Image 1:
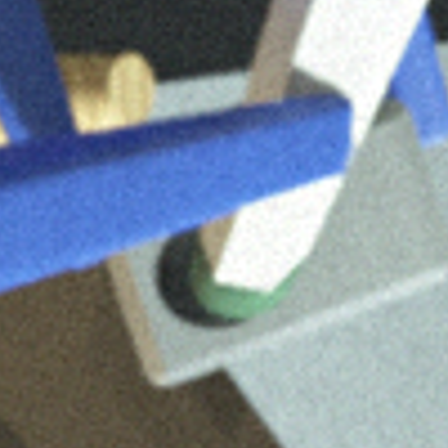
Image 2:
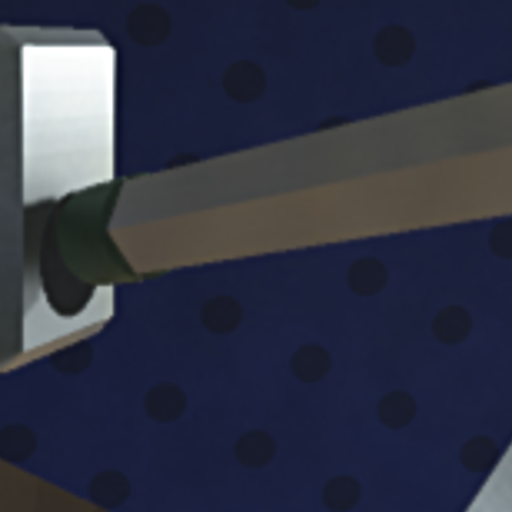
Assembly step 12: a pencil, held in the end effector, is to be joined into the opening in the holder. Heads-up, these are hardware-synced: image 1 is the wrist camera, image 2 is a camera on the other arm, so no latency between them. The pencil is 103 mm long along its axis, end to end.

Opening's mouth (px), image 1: [221, 268]
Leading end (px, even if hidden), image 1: [242, 272]
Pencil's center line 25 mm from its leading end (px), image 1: [272, 195]
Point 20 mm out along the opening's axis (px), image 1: [229, 312]
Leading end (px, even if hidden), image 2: [96, 235]
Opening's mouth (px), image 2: [73, 253]
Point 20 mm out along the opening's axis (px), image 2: [247, 261]
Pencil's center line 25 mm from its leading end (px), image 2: [243, 205]
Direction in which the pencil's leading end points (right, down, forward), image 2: [-0.70, 0.21, 0.68]
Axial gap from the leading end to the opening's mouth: 2.4 mm
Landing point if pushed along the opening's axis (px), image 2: [76, 234]
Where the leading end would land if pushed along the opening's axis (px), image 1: [241, 267]
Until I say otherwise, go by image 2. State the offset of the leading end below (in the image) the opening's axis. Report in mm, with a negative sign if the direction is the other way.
-2.0
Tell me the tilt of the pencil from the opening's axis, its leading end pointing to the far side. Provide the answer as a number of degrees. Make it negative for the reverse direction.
30
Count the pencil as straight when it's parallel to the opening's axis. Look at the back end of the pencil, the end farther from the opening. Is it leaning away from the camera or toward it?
Toward it
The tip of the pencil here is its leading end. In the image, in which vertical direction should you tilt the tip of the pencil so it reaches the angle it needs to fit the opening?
Up
